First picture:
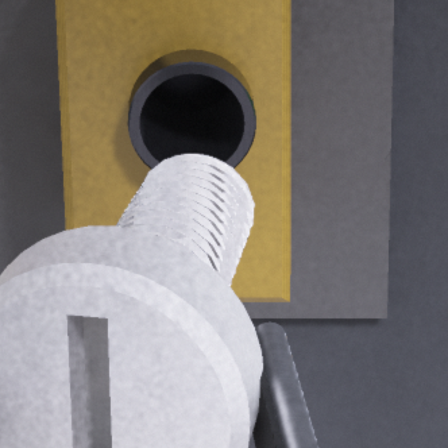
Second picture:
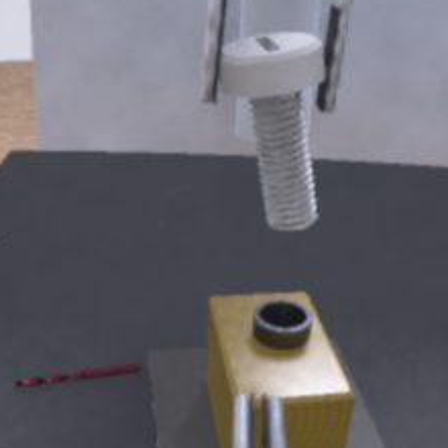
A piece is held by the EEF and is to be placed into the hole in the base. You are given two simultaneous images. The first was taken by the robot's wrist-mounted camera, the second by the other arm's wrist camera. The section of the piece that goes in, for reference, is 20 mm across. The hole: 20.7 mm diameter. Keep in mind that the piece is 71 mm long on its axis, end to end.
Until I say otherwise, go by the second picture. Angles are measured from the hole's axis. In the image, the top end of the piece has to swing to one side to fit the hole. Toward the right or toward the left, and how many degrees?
Toward the right, 11°
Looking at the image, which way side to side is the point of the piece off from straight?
Right
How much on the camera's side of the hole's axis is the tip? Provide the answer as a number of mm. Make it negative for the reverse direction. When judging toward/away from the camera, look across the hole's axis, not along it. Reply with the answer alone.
-0.1
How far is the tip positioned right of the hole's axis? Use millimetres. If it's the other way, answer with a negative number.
0.0
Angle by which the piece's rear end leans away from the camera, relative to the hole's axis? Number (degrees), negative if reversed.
-2
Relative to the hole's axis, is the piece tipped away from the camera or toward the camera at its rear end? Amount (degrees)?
Toward, 2 deg
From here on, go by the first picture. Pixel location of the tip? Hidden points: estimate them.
(196, 206)
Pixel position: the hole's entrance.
(191, 123)
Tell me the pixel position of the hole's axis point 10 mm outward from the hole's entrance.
(192, 140)
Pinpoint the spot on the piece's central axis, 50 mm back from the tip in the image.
(129, 339)
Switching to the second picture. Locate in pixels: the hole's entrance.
(283, 314)
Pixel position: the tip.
(292, 219)
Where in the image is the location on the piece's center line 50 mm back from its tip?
(275, 98)
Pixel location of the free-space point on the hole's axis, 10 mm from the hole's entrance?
(285, 294)
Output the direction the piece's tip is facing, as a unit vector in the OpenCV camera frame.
[0.16, 0.85, 0.50]
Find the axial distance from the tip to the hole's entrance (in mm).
44.5 mm
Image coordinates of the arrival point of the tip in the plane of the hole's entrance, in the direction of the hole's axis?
(283, 314)
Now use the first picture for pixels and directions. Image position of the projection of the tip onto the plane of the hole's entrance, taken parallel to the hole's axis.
(192, 123)
